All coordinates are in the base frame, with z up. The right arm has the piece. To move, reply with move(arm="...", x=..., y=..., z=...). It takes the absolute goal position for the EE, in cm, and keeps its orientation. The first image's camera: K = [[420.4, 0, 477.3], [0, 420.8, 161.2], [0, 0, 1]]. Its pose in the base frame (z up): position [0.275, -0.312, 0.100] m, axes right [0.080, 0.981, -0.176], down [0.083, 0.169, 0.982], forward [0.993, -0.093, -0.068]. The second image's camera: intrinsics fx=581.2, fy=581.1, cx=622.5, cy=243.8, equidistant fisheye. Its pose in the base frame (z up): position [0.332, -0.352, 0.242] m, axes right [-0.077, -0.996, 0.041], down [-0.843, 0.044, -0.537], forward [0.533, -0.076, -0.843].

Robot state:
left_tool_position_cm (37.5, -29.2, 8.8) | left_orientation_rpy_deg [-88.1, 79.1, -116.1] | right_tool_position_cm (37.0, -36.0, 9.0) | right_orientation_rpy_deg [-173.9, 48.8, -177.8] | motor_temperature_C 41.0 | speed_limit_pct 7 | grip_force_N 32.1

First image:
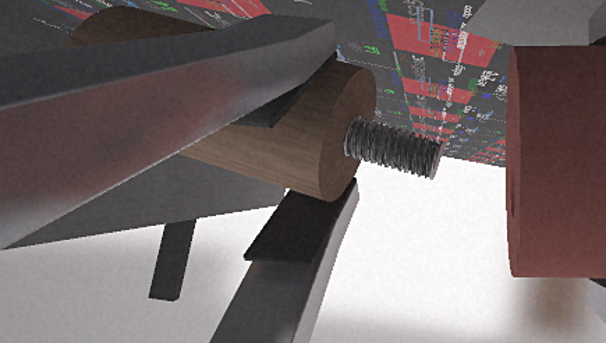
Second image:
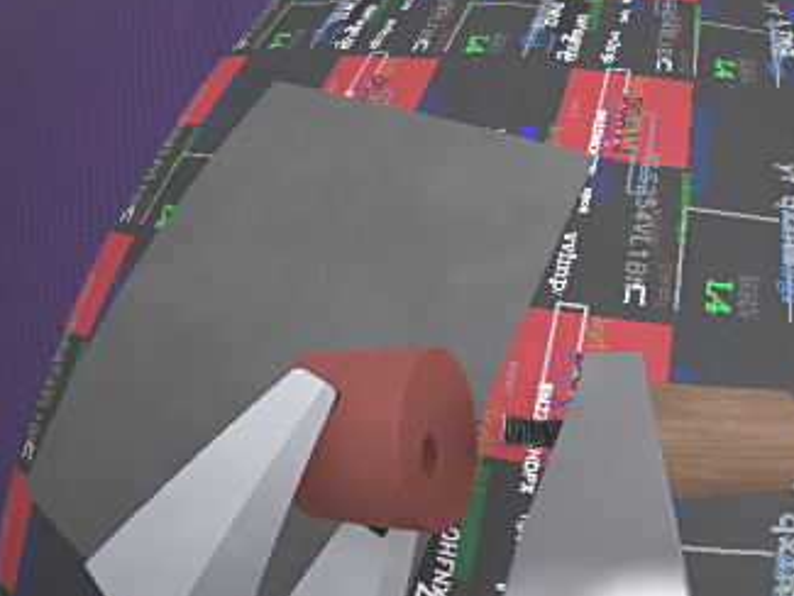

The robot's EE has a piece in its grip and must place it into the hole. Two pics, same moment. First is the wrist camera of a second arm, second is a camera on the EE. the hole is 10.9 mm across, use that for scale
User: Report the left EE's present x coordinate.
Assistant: 37.5 cm
